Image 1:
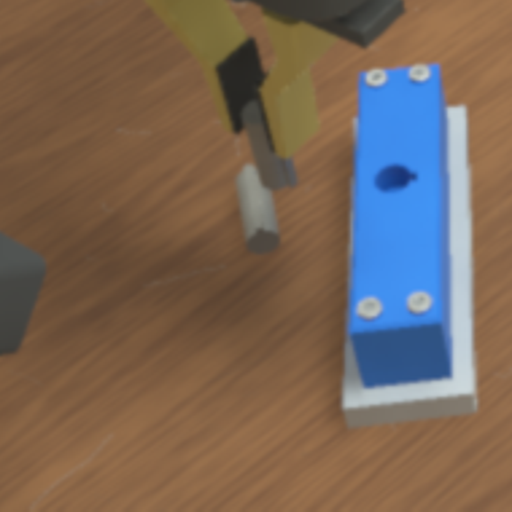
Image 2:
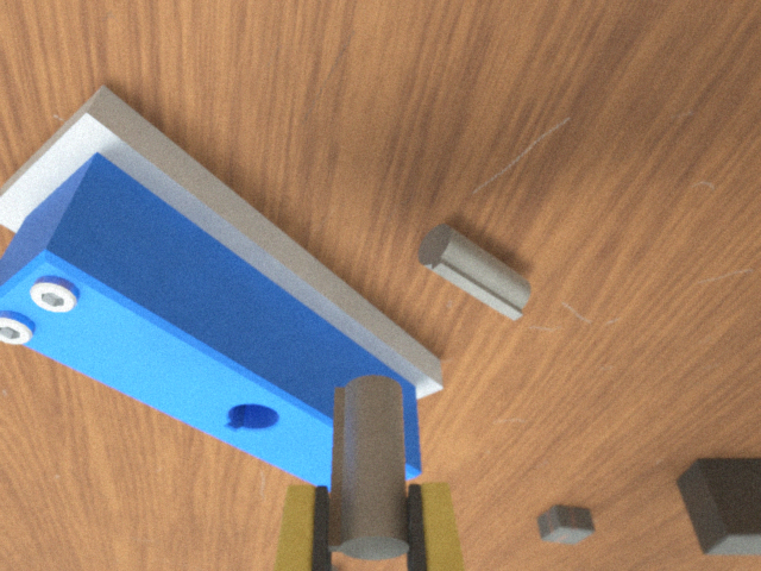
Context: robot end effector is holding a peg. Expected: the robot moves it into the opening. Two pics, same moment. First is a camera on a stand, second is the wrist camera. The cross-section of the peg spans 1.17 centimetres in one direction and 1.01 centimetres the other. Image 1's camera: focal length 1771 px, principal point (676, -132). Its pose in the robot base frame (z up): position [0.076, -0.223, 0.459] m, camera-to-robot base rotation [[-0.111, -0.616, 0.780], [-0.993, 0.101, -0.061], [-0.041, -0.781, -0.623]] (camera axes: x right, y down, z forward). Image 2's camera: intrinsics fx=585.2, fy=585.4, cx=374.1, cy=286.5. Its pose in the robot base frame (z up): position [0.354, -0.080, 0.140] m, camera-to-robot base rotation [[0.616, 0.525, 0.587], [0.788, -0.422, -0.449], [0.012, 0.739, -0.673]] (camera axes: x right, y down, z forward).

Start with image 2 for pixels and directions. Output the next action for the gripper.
Twist the peg 38° anticlockwise, as seen from its back end. Move the peg 22 mm to the left and 22 mm away from the viewer. Then guide it straight in.
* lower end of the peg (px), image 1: (277, 176)
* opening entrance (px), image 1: (392, 178)
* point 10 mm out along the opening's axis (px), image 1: (387, 154)
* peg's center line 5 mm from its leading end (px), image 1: (274, 164)
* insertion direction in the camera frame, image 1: [0.04, 0.78, 0.62]
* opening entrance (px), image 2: (253, 418)
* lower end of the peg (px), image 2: (373, 391)
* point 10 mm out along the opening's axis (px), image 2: (246, 464)
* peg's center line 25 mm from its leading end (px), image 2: (374, 538)
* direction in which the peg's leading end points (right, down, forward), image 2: [-0.01, -0.74, 0.67]
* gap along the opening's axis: 6 mm
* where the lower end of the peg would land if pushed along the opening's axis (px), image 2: (372, 361)
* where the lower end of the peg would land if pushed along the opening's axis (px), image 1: (281, 191)
